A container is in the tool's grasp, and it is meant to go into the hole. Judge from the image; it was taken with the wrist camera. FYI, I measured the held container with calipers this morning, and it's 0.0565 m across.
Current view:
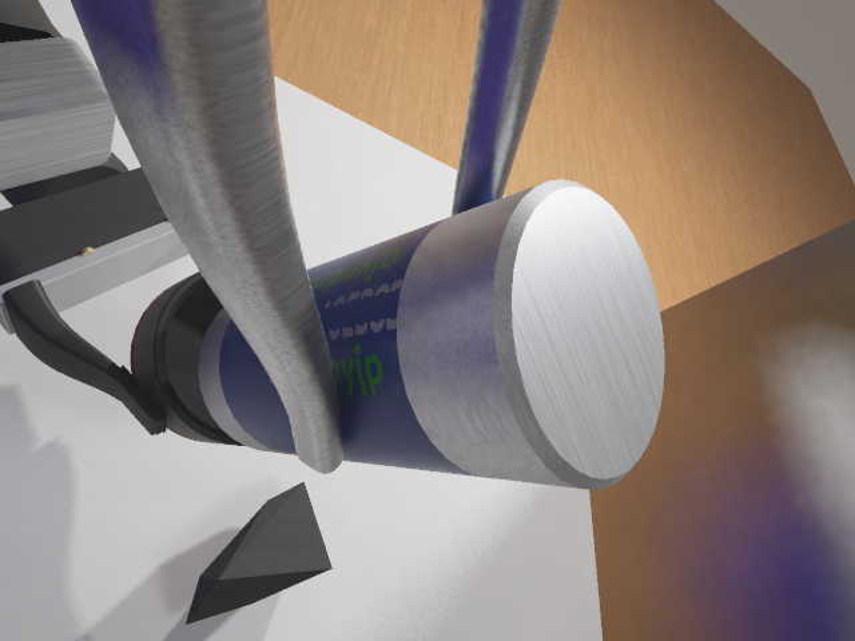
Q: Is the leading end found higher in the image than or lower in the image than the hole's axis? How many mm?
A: 7.2 mm lower
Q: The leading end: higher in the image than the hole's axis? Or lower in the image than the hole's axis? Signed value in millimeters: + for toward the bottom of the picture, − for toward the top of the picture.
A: 7.2
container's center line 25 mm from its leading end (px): [318, 363]
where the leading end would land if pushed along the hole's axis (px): [264, 369]
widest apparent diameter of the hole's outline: 162 px
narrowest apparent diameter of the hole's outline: 154 px
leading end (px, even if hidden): [279, 367]
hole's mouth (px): [252, 351]
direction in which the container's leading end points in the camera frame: [-0.68, 0.12, 0.72]
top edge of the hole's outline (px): [241, 272]
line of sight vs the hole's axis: 26°
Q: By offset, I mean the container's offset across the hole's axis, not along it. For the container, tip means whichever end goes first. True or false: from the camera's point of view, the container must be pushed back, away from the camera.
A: False
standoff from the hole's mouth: 10.9 mm
